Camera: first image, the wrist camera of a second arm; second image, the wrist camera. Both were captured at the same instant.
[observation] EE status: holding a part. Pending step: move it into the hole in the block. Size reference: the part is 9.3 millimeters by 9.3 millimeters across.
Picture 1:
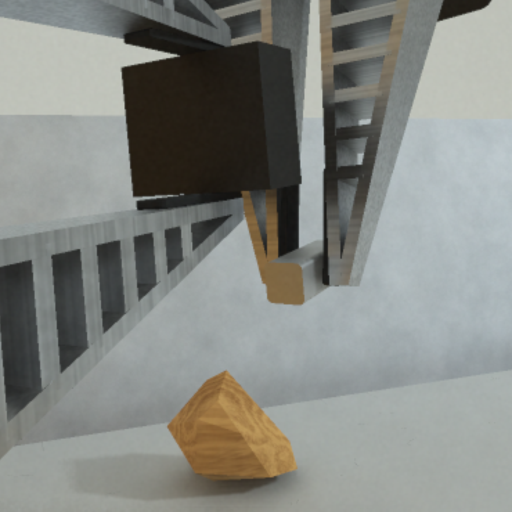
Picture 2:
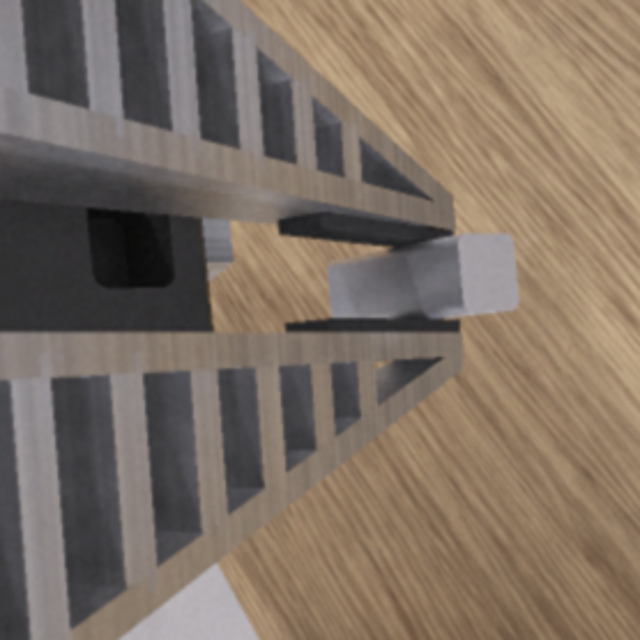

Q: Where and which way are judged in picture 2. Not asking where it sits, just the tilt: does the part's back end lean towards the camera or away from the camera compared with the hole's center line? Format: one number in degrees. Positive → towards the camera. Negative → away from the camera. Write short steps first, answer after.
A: If it were straight, the part would be seen about 40° from end-on
It's seen about 38° from end-on
Its back end leans 40 - 38 = 2° towards the camera, so its leading end points away from the camera
Answer: 2
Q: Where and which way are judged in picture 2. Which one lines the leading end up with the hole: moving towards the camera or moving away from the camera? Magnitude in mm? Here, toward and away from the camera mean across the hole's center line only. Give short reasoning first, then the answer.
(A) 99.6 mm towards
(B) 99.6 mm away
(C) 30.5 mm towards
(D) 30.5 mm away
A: Picture 2: leading end at [357, 293], hole at [131, 243]
Picture 1: leading end at [284, 283], hole at [245, 139]
Let g be the gap along the axis, d the offset away from picture 2's camera, and s the offset downward in picture 2
s ≈ 12.8 mm
In picture 2 it looks 25.5 mm out along the axis: 0.48 g + 0.87 d - 0.09 s = 25.5
In picture 1 it looks 7.5 mm out along the axis: 0.49 g - 0.12 d + 0.86 s = 7.5
Solving: g = 0.3 mm, d = 30.5 mm
Answer: C
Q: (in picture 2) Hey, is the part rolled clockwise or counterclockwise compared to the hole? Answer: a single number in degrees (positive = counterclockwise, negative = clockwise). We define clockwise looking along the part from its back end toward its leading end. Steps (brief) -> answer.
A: Across its leading end, its midline runs from [353, 259] to [360, 327]
Matched to the hole, that would run from [354, 259] to [360, 327]
So it's rolled about 1° counterclockwise
Answer: 1
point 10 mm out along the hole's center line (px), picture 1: [266, 138]
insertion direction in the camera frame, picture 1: [-0.49, 0.07, -0.87]
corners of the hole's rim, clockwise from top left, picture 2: [84, 197], [167, 201], [176, 287], [94, 289]
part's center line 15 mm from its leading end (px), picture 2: [429, 282]
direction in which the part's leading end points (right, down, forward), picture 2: [-0.66, 0.02, 0.75]
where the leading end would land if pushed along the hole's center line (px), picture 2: [355, 293]
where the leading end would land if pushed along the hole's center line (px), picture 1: [283, 283]
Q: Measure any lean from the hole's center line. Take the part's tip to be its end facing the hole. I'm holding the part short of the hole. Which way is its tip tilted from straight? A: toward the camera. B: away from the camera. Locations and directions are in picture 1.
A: B
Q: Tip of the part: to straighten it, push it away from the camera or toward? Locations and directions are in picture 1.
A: Toward
